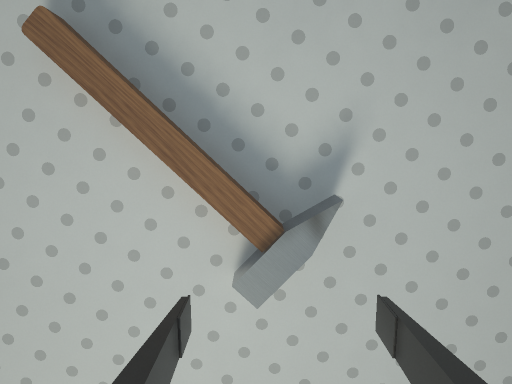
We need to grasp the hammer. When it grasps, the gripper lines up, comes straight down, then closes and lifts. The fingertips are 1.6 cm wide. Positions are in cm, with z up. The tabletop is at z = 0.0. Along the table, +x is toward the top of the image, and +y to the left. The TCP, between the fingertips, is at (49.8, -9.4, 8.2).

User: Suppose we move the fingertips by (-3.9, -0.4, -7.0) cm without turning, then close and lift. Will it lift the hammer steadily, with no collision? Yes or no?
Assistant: No

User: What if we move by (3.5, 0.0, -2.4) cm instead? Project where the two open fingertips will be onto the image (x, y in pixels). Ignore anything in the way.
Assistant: (199, 217) and (361, 217)
